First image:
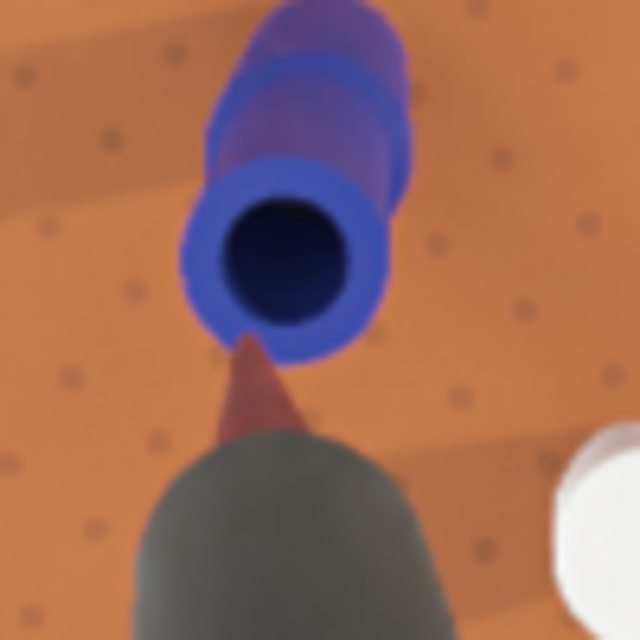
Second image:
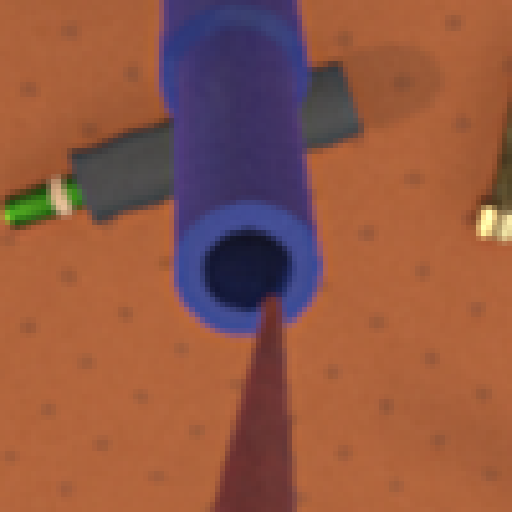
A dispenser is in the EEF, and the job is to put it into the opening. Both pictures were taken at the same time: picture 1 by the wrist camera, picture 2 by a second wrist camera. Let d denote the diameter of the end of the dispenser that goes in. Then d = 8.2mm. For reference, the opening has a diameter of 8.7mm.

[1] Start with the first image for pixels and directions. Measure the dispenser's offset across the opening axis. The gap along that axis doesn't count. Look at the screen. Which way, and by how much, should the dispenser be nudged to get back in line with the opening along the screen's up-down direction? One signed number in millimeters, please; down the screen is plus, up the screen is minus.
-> -3.0 mm
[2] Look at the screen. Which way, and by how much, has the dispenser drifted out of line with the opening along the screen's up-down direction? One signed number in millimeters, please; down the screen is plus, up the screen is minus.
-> +3.0 mm
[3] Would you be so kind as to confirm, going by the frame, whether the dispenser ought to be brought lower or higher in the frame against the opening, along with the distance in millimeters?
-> Higher, 3.0 mm
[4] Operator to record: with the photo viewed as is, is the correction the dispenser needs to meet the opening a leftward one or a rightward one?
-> Rightward
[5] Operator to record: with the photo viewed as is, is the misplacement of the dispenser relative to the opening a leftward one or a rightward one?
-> Leftward
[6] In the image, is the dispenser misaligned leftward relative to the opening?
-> Yes
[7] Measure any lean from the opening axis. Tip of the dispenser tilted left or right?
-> Left
